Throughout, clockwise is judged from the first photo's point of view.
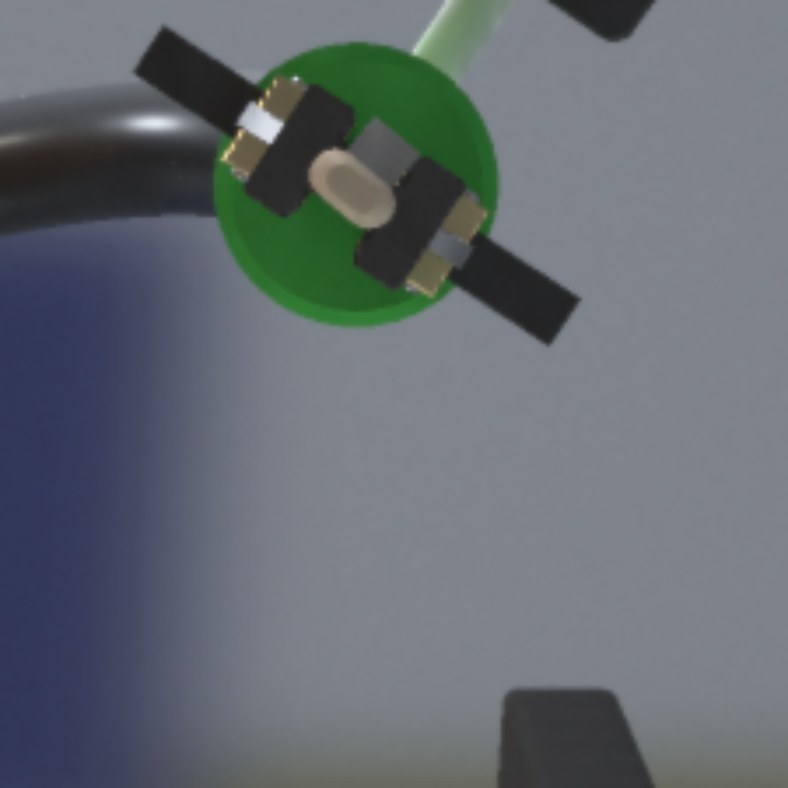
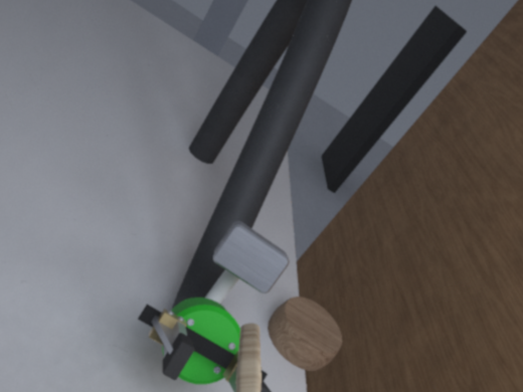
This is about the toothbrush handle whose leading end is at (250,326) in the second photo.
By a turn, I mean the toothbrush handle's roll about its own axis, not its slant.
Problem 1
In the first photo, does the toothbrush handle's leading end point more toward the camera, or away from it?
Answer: toward
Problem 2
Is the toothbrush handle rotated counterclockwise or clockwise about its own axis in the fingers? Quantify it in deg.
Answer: clockwise, 6°
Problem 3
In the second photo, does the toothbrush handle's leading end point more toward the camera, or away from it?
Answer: away
